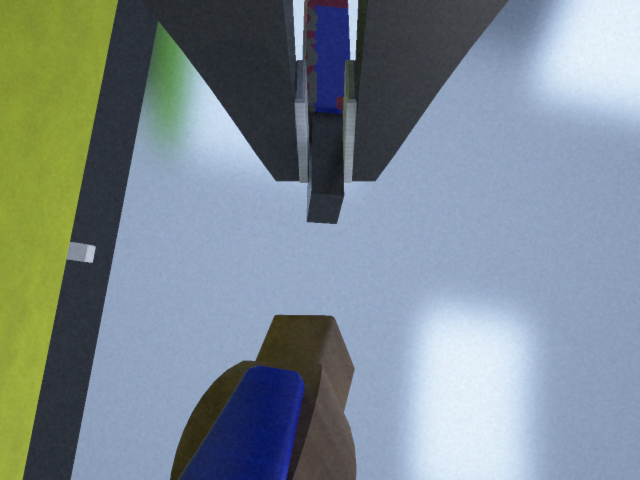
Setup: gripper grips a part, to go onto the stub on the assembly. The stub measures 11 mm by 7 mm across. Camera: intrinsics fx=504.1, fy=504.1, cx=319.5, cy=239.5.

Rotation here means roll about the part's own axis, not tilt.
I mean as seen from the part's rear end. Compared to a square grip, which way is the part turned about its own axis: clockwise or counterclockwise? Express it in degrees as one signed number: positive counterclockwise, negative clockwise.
+10

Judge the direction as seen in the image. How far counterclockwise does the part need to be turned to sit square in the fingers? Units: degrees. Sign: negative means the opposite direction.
-10
